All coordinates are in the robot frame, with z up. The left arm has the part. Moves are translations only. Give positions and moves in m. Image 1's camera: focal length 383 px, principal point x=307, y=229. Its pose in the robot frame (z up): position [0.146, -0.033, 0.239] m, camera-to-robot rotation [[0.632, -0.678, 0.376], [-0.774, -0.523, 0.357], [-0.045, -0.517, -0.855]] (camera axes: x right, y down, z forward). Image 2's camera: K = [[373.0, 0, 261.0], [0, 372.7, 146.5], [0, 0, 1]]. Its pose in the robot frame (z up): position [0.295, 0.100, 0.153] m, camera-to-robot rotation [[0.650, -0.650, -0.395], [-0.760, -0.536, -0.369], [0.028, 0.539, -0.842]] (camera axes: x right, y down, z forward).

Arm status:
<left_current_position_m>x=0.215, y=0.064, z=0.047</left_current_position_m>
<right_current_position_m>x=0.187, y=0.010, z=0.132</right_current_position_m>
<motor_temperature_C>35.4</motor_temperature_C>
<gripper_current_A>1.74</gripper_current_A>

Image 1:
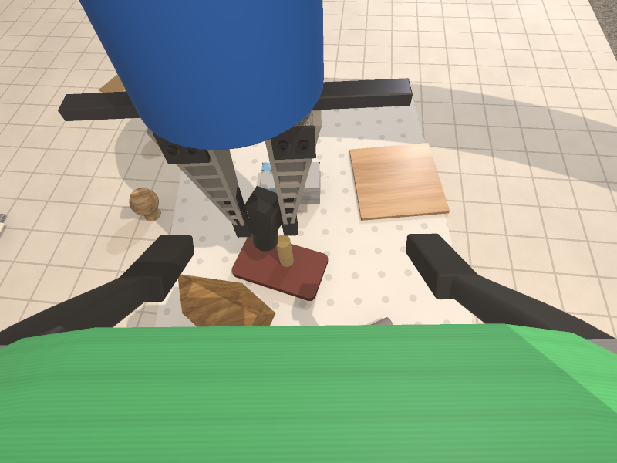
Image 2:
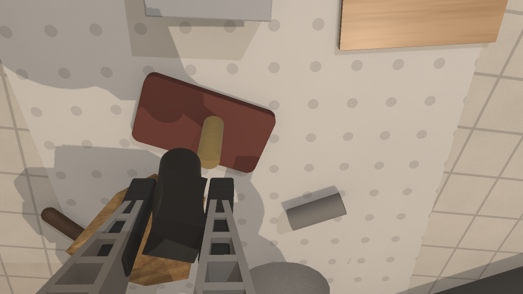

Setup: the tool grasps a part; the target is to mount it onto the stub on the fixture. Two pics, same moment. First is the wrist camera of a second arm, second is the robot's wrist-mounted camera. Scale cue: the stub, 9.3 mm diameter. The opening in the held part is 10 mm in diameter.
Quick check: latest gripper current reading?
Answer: 1.74 A
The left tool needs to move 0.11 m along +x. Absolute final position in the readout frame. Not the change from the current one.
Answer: x=0.325, y=0.064, z=0.047
